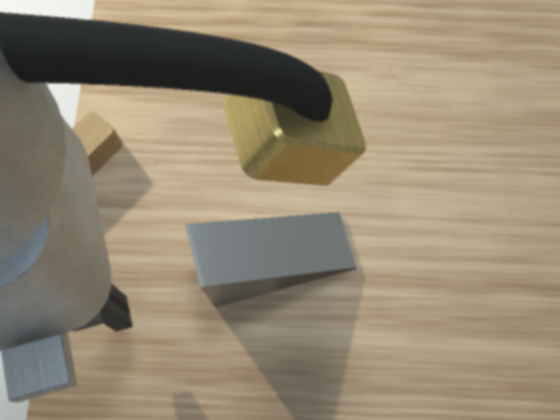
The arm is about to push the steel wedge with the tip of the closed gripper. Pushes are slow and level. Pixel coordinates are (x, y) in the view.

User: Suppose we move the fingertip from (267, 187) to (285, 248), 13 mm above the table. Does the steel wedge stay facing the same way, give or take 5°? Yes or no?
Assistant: No
